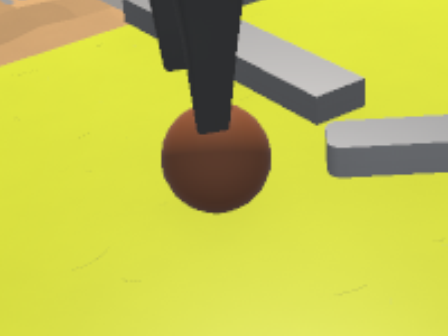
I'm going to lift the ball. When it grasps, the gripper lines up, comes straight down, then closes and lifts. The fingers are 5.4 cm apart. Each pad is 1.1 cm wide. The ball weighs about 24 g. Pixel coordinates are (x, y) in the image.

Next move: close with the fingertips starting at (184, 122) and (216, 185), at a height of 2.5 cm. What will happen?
It's held firmly, and lifts cleanly.
